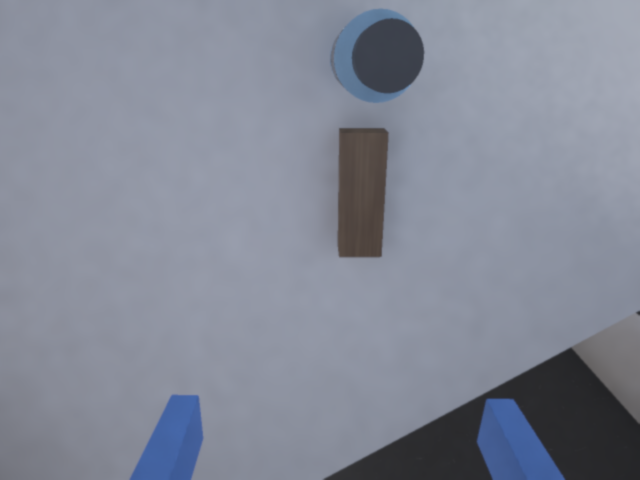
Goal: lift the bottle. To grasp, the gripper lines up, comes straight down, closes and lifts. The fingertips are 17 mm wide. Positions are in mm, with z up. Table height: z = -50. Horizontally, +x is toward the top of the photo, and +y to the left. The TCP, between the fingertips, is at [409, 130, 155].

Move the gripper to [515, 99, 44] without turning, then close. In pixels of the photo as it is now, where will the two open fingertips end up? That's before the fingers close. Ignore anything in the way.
[308, 40] and [497, 46]

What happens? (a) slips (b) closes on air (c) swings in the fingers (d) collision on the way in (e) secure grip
e
